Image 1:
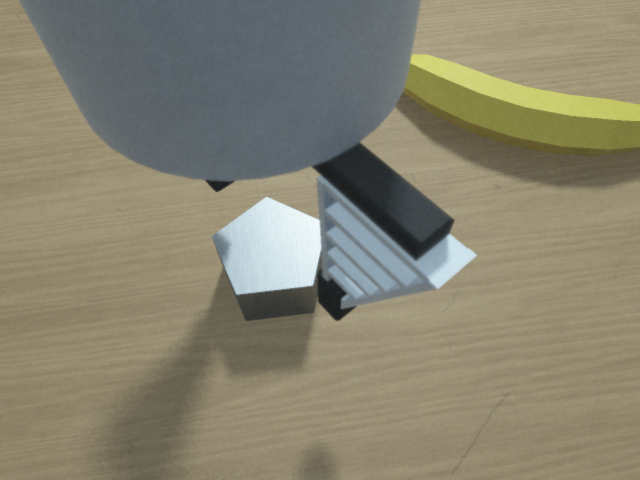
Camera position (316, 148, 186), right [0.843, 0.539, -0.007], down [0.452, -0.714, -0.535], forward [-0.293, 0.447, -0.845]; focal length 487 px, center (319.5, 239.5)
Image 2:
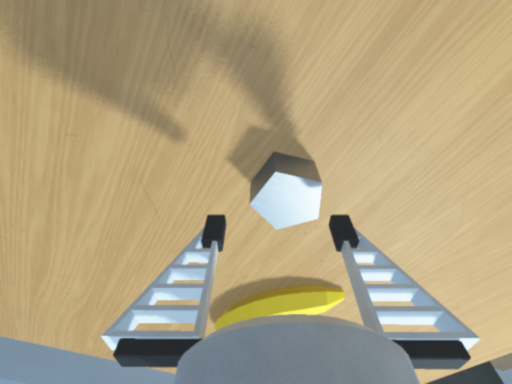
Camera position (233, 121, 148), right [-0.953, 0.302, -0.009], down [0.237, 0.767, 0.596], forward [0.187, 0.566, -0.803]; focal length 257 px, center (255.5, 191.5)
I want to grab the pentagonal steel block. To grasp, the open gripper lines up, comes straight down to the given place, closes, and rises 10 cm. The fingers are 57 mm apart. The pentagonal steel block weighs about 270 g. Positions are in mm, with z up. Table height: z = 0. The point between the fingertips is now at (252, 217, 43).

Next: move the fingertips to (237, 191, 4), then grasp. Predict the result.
The fingers miss it, and close on air.

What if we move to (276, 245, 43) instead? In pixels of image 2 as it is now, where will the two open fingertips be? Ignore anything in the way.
(207, 259) and (297, 259)

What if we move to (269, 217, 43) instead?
(197, 226) and (297, 226)

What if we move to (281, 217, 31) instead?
(183, 217) and (276, 216)
